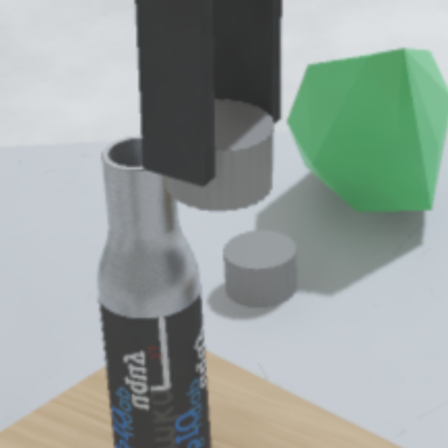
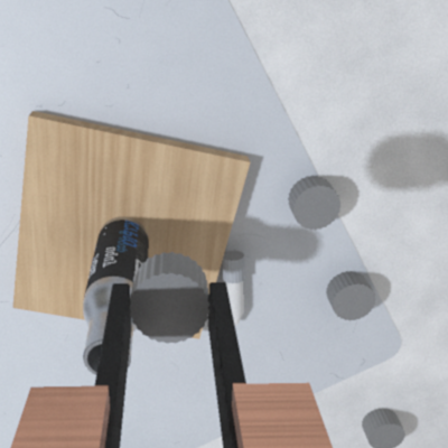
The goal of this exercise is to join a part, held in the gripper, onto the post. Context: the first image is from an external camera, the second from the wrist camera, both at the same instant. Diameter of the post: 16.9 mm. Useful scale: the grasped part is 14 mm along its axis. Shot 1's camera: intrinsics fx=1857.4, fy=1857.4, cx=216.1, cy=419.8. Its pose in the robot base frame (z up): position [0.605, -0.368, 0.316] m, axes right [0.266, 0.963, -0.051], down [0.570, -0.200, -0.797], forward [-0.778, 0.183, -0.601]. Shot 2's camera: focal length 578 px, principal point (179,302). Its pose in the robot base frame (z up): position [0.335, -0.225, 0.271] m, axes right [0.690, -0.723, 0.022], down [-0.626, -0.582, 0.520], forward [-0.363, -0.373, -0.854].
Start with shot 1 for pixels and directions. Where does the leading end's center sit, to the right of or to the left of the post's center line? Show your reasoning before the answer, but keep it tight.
Leading end at (219,184), post at (137,152)
Gap along the axis ≈ 12.2 mm
Pushed straight on, it lands at (222,234)
Its miss has a component of 78.5 px to the right
Scale that way ≈ 4.48 px/mm
Offset = 78.5 / 4.48 = 17.5 mm
Answer: Right
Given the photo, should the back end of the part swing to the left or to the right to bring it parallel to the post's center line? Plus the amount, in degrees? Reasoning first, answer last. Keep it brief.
Leading end at (219,184)
10 mm back along its center line: (219,142)
If it were straight, that would be at (216,142)
The difference has a component of 2.7 px to the right
At about 4.82 px/mm, that's 2.7 / 4.82 = 0.6 mm
Its back end leans asin(0.6 / 10) = 3° that way, so its leading end points to the left
Answer: Left, 3°
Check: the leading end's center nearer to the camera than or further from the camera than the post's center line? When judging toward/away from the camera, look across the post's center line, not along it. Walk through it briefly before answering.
Shot 1: leading end at (219,184), post at (137,152)
Shot 2: leading end at (170,286), post at (106,359)
Let g be the gap along the axis, d the offset away from shot 1's camera, and s the offset to the right in shot 1
s ≈ 17.5 mm
In shot 1 it looks -8.1 mm out along the axis: 0.88 g + 0.48 d - 0.01 s = -8.1
In shot 2 it looks 15.8 mm across the axis (right is positive): -0.72 d - 0.69 s = 15.8
Solving: g = 12.1 mm, d = -38.7 mm
Answer: Nearer
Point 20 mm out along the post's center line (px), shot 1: (130,73)
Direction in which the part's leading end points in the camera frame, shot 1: [0.00, 0.80, 0.60]
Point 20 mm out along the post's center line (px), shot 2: (101,397)
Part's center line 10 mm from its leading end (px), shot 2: (169,302)
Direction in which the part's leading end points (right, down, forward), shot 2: [0.00, -0.48, 0.88]
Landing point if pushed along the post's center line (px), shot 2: (169,267)
